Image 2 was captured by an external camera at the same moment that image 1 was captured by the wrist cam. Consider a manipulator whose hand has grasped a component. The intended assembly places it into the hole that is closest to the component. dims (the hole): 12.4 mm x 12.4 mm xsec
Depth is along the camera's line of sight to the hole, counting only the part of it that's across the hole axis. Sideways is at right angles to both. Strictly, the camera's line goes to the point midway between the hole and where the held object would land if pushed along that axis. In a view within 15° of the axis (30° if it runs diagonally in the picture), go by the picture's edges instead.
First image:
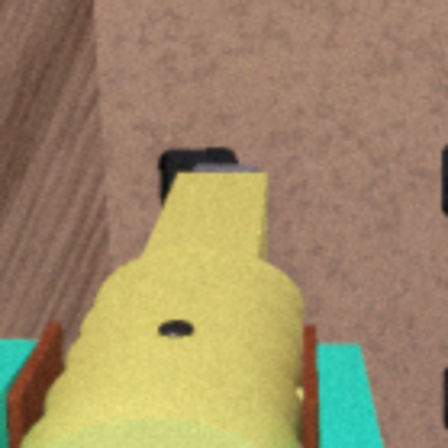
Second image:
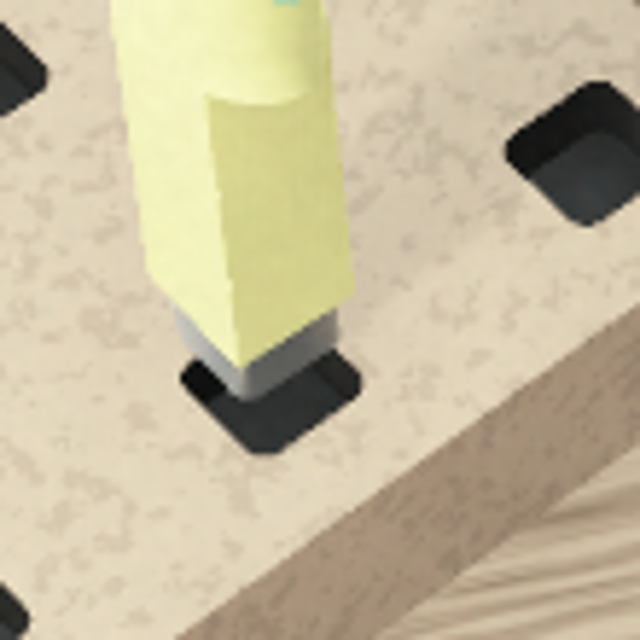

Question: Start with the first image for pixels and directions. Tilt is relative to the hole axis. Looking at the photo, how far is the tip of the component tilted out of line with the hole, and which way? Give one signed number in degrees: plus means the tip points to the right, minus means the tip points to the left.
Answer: -2°

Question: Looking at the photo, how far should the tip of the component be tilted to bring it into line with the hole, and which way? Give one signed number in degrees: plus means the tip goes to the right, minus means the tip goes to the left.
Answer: 2°

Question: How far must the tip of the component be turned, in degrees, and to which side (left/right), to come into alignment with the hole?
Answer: 2 degrees, right

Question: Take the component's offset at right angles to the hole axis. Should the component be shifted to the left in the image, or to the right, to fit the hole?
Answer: It should be shifted to the left.

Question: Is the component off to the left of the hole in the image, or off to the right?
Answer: It's off to the right.
